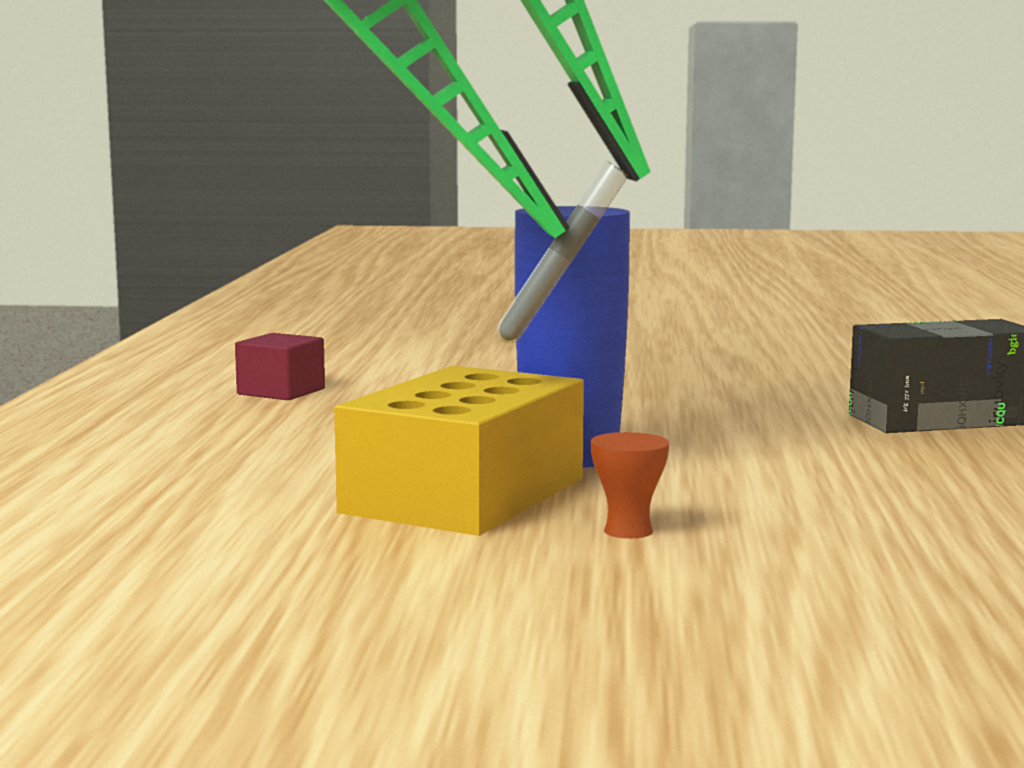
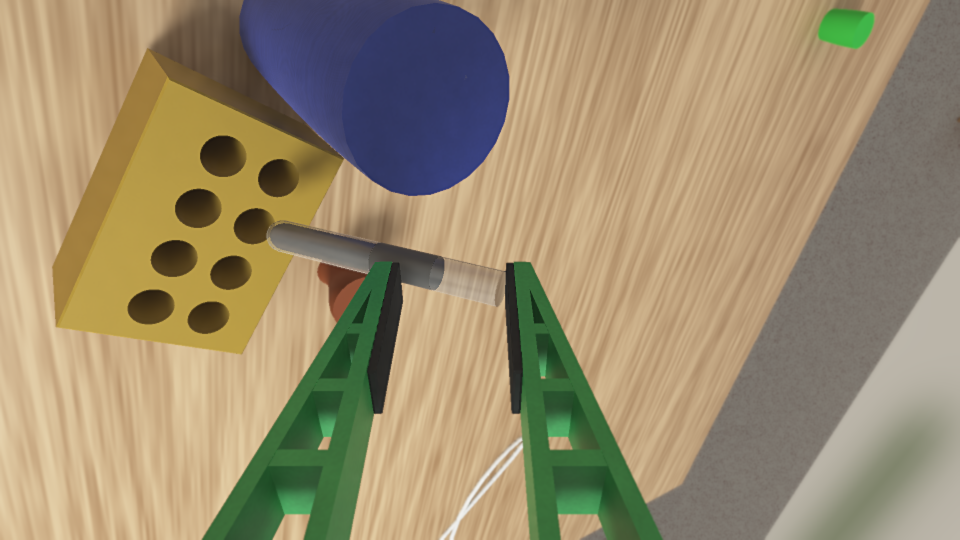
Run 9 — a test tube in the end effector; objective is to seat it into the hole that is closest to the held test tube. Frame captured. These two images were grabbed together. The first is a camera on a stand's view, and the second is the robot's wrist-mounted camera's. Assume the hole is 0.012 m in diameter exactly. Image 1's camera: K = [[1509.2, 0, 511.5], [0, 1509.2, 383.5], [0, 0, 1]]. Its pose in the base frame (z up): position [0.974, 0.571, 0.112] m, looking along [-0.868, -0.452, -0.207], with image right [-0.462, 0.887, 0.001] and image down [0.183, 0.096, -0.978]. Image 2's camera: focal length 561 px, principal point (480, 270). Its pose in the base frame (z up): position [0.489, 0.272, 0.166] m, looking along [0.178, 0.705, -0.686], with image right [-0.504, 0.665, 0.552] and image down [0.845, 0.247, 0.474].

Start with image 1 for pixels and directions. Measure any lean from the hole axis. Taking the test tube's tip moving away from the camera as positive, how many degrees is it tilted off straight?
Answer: -6°

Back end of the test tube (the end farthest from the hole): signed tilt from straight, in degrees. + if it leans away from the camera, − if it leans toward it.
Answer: 6°

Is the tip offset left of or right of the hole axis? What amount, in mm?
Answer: 0 mm

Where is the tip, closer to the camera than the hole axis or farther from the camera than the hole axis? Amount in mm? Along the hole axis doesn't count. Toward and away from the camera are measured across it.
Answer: 5 mm farther
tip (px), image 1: (502, 340)
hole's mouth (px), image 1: (501, 390)
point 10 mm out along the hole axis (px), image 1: (501, 360)
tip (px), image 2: (270, 233)
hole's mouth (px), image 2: (254, 226)
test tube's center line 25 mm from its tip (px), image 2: (347, 251)
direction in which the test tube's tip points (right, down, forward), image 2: [-0.93, -0.22, 0.31]
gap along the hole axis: 16 mm
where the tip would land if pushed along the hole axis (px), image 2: (255, 210)
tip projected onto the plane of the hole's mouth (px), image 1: (502, 387)

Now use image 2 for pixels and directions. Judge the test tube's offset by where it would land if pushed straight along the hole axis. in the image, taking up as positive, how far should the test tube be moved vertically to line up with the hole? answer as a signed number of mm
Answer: -5 mm

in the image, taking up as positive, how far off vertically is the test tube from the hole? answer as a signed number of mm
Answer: +5 mm
